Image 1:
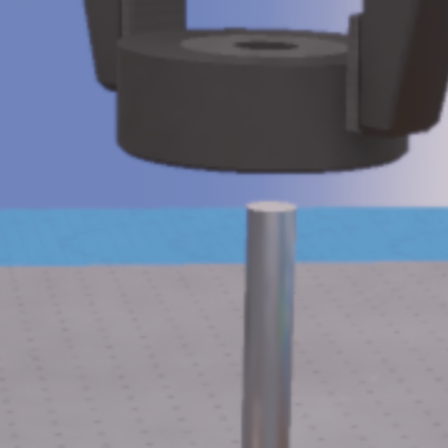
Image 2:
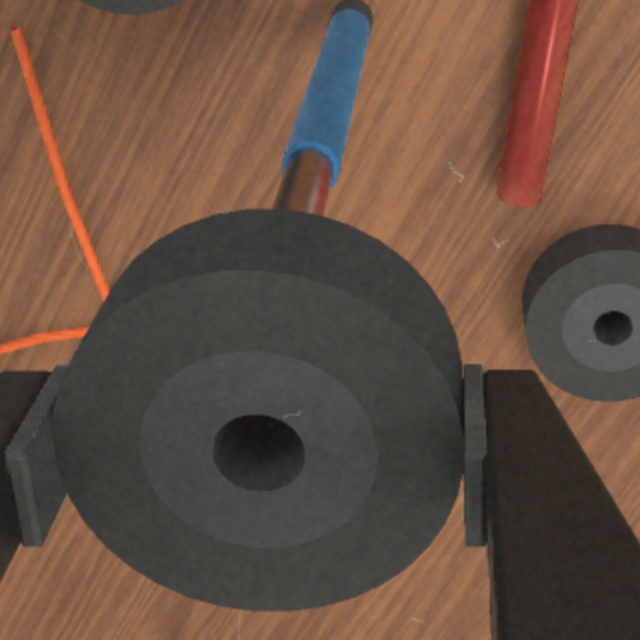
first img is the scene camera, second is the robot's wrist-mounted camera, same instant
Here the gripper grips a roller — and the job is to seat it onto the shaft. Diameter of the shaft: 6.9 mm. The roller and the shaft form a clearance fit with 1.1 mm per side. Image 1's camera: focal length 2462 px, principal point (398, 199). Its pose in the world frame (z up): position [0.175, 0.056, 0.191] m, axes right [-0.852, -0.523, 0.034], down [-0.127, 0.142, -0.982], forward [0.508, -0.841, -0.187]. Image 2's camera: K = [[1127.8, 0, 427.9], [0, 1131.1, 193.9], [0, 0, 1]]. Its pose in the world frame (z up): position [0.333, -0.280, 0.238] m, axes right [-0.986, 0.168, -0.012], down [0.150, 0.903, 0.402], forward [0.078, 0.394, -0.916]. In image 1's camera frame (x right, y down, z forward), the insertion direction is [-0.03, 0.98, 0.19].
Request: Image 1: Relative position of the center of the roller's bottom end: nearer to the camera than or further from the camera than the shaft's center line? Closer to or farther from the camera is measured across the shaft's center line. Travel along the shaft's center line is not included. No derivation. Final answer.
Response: nearer
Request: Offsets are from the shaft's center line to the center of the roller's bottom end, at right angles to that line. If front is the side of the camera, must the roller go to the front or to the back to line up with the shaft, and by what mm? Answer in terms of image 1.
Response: To the back, 4 mm.
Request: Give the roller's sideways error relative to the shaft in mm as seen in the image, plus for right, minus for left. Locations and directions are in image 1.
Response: -1 mm
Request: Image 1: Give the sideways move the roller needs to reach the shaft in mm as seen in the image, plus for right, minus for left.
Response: +1 mm
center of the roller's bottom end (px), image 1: (263, 149)
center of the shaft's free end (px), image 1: (271, 206)
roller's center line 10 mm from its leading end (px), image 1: (264, 76)
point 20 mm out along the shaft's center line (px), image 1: (275, 62)
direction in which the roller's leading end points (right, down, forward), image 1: [-0.03, 0.98, 0.18]
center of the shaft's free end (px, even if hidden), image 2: (271, 303)
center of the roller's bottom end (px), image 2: (278, 373)
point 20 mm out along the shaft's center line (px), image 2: (243, 404)
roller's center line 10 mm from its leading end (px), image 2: (265, 427)
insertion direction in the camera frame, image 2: [0.01, -0.40, 0.92]
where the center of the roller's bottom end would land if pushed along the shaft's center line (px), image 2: (288, 332)
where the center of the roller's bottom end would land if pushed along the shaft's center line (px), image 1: (261, 211)
